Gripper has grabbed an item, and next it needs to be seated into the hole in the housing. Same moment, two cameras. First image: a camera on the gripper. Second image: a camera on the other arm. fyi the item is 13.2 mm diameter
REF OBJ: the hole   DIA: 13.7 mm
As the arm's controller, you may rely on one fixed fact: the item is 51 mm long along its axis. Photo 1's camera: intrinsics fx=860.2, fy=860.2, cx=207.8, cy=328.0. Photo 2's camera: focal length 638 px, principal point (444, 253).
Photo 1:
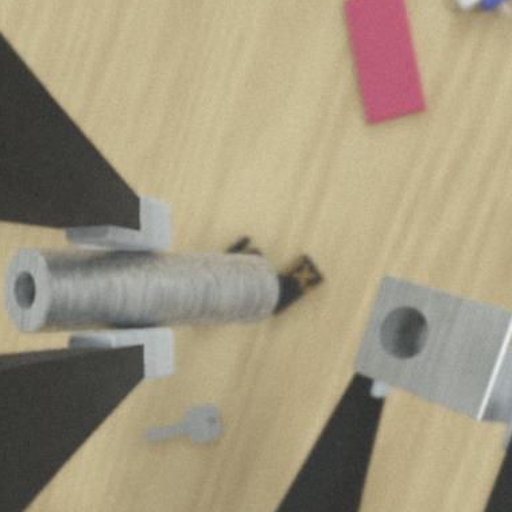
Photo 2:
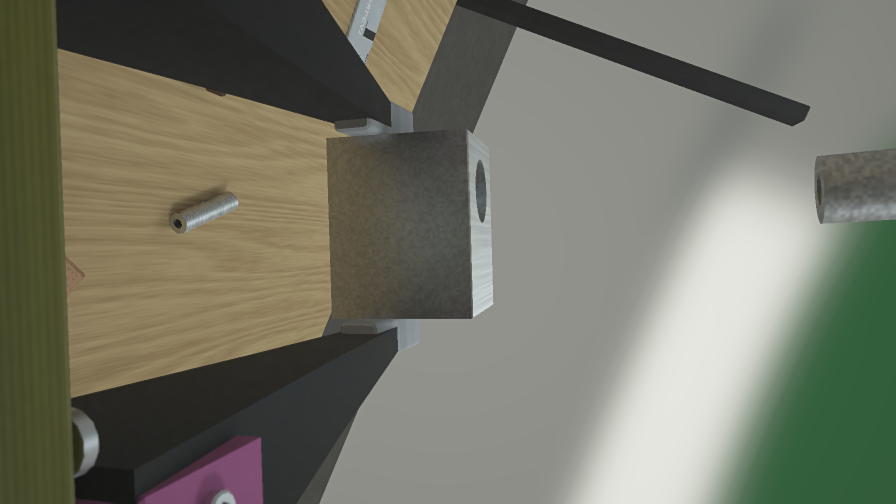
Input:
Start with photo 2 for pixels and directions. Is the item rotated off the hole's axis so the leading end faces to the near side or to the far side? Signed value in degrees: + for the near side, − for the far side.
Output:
-10

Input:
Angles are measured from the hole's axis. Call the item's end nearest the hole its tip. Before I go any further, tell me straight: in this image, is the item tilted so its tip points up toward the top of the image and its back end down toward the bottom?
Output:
No

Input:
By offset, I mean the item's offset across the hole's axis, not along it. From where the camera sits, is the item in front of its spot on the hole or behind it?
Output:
behind

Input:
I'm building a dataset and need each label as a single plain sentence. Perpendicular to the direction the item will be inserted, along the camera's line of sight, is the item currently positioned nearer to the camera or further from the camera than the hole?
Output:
It is positioned further from the camera.

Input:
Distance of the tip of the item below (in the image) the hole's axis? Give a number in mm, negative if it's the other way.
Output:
2.8

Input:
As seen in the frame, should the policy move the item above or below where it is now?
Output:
Above
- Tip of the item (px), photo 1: (252, 289)
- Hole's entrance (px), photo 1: (403, 332)
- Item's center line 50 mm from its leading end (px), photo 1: (28, 290)
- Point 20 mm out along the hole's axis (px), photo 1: (362, 322)
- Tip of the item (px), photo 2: (819, 190)
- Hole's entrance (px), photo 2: (481, 191)
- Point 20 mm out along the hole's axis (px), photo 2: (575, 186)
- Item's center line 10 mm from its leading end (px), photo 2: (880, 185)
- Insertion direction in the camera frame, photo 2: [-0.97, 0.02, 0.23]
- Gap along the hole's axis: 66.2 mm
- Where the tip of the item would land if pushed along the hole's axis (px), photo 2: (482, 204)
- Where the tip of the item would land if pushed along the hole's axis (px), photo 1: (414, 332)

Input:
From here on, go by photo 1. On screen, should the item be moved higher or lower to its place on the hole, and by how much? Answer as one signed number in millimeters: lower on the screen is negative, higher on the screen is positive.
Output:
-0.8 mm

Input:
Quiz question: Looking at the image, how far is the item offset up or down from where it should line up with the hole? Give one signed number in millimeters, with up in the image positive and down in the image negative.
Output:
+0.8 mm
